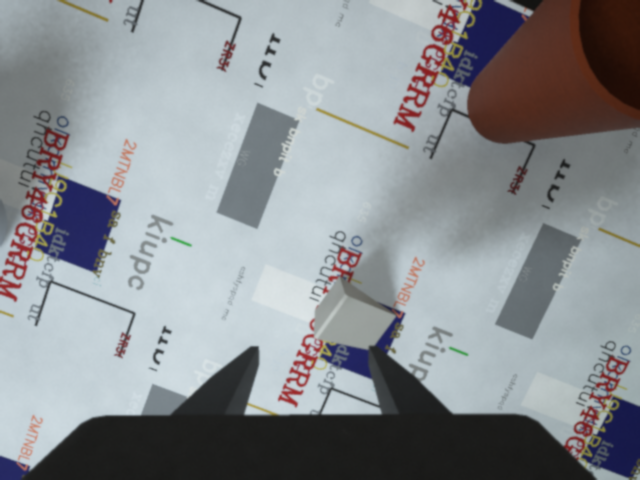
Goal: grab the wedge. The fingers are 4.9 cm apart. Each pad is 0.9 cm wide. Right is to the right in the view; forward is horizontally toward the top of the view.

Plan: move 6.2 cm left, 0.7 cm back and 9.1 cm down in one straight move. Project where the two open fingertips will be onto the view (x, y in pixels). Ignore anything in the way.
(194, 306) and (262, 306)

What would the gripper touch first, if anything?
The wedge

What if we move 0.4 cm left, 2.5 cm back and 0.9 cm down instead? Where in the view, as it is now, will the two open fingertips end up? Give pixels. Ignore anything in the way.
(255, 394) and (356, 394)

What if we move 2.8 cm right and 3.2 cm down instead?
(321, 328) and (411, 328)

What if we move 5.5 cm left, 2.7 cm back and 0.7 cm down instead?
(148, 402) and (251, 401)

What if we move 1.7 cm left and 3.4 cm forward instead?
(217, 281) and (329, 281)

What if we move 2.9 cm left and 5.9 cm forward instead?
(189, 224) and (303, 224)

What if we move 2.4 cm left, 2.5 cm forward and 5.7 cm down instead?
(235, 274) and (315, 274)

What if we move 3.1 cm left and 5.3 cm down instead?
(222, 315) and (303, 315)

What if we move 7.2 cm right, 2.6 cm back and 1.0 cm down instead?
(411, 396) and (511, 395)
